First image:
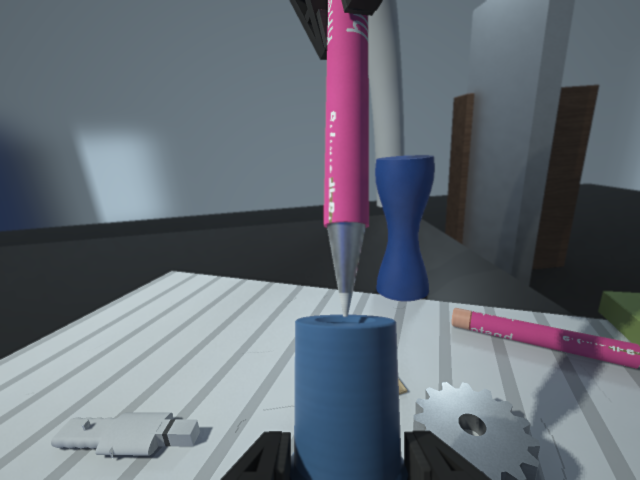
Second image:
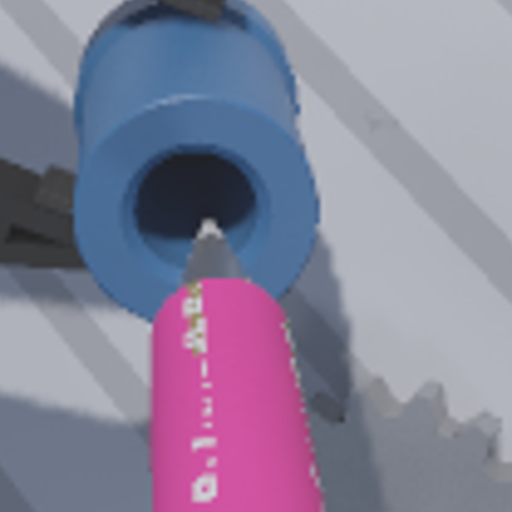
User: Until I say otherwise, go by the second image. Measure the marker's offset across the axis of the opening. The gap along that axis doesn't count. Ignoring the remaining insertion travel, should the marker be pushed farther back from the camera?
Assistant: No.

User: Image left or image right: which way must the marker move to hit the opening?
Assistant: Image left

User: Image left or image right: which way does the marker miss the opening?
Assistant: Image right

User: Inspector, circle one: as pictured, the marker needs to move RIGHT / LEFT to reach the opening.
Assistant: Left
